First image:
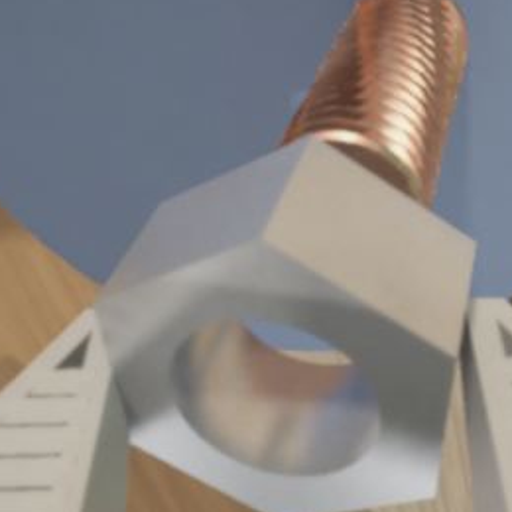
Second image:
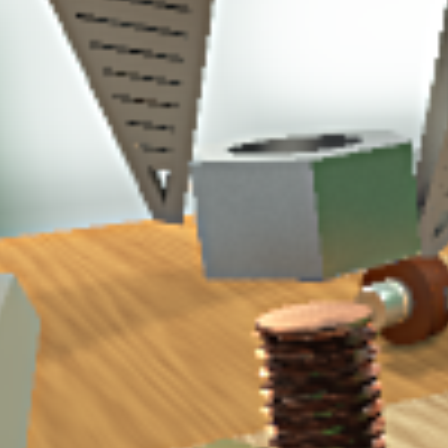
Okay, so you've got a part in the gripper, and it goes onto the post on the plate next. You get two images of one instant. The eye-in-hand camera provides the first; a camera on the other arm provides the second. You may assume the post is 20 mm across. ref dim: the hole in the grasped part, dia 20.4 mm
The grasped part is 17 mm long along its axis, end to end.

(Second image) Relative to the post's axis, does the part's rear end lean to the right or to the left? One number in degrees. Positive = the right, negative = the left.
-0.4
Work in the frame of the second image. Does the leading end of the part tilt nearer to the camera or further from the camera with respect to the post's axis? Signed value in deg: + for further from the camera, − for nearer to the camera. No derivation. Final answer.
1.8
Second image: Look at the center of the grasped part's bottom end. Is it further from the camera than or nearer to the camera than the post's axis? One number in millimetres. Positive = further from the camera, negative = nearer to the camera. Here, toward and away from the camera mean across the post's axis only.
-4
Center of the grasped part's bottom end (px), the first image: (314, 294)
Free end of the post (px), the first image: (339, 214)
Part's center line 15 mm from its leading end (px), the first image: (278, 390)
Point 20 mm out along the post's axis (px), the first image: (297, 322)
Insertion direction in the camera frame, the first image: [0.22, -0.67, 0.70]
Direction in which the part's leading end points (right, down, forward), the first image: [0.23, -0.69, 0.68]
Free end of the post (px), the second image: (314, 315)
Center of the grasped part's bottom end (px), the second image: (307, 255)
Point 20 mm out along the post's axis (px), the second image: (301, 190)
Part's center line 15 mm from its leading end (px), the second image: (297, 158)
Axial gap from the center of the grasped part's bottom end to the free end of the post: 10 mm
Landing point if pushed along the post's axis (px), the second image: (314, 320)
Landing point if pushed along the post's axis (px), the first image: (334, 241)
